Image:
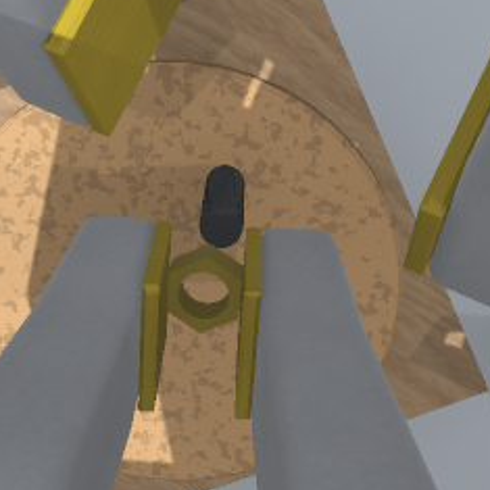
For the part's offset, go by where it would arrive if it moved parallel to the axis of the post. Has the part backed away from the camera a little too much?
Yes
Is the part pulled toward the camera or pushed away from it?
pushed
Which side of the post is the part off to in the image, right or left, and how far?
Left, 1.2 mm
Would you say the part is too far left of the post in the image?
Yes
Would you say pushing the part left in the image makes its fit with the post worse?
Yes
